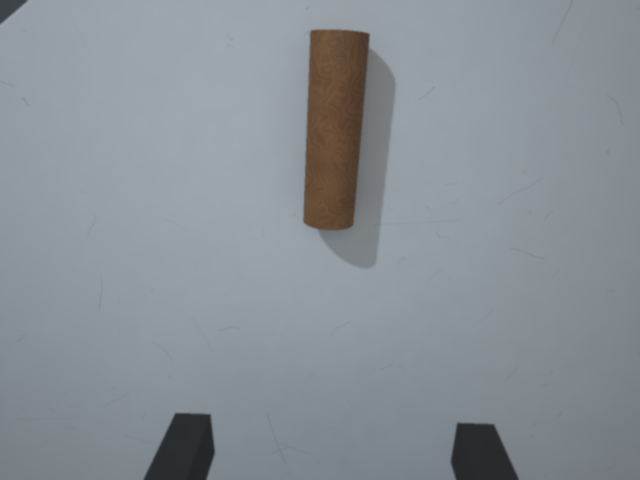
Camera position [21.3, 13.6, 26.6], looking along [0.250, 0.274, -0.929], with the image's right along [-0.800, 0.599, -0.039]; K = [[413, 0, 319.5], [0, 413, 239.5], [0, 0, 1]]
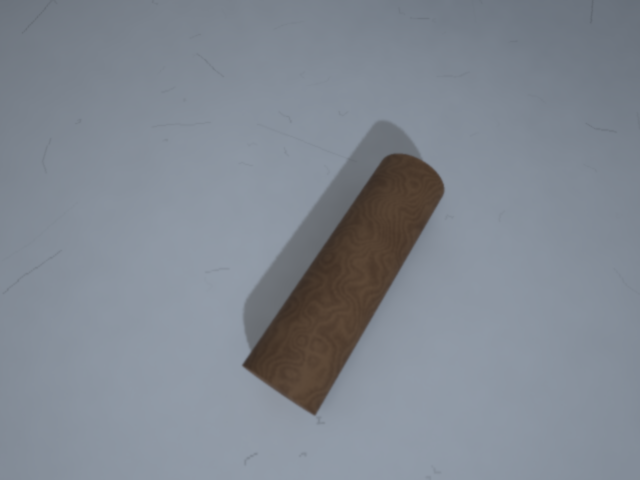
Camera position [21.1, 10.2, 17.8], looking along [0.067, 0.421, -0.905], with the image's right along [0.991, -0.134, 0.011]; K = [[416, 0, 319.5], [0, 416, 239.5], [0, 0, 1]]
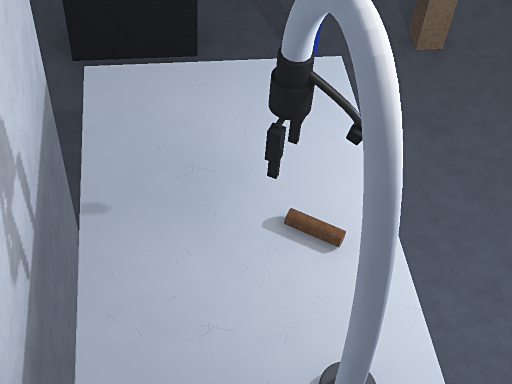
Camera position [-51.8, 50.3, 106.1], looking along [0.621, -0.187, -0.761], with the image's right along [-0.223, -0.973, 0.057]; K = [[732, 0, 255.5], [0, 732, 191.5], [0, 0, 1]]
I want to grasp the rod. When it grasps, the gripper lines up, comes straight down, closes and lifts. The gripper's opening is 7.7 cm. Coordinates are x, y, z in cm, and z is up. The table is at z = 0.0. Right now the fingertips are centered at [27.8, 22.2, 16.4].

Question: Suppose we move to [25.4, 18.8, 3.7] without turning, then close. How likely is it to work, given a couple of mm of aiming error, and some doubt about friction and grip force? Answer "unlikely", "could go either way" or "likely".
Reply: unlikely

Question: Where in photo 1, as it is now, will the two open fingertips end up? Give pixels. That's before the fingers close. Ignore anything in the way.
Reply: [265, 199] and [399, 202]

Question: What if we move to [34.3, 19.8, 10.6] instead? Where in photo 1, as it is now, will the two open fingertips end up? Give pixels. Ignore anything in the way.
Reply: [115, 361] and [274, 366]
